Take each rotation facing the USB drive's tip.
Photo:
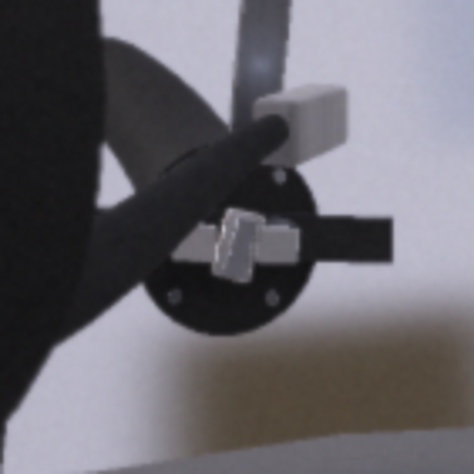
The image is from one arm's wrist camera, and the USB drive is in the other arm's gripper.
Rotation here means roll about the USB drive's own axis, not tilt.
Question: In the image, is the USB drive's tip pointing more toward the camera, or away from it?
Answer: toward
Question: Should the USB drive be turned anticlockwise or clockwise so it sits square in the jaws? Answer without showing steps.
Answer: anticlockwise
